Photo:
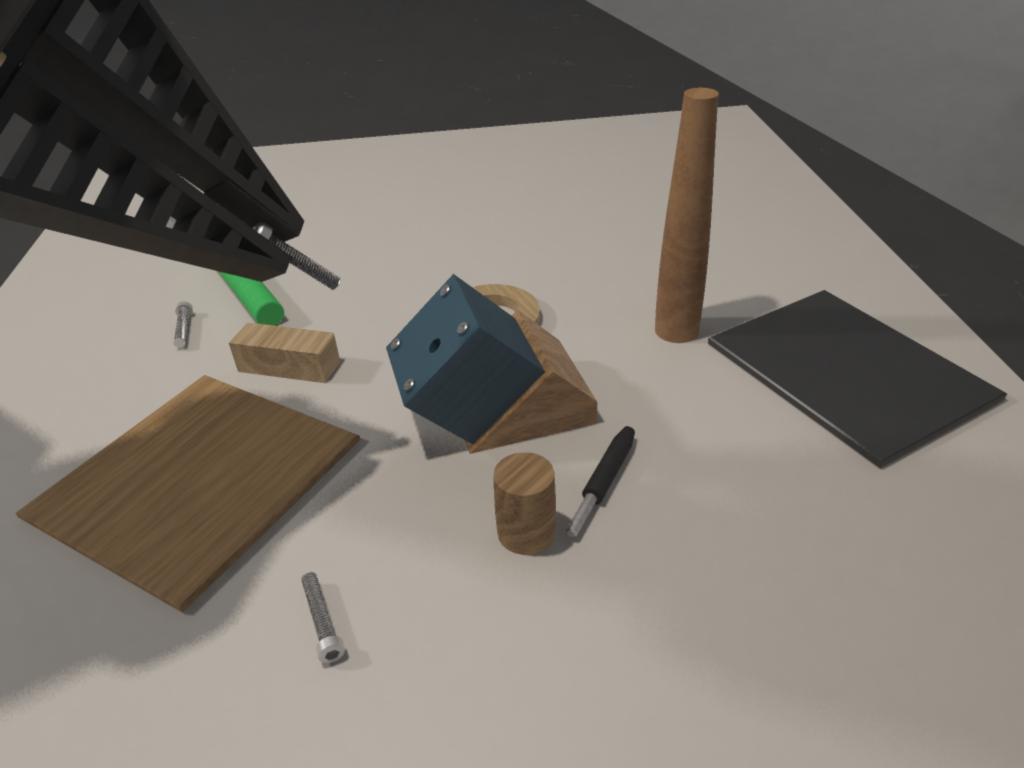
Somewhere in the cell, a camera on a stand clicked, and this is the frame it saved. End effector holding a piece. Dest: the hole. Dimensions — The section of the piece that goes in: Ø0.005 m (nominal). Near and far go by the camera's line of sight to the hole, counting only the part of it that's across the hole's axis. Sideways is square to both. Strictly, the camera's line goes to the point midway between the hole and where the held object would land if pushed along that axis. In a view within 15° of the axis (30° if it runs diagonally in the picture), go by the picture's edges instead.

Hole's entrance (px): (434, 345)
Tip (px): (336, 283)
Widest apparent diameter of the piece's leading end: 15 px
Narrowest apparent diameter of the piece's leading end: 6 px
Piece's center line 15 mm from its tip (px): (297, 259)
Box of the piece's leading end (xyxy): [331, 277, 341, 290]
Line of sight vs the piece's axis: 68 deg
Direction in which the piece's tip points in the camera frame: [0.68, 0.44, 0.59]
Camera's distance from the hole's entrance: 27.9 cm
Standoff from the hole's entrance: 42.8 mm
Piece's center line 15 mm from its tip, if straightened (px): (297, 259)
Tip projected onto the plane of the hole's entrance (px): (434, 346)
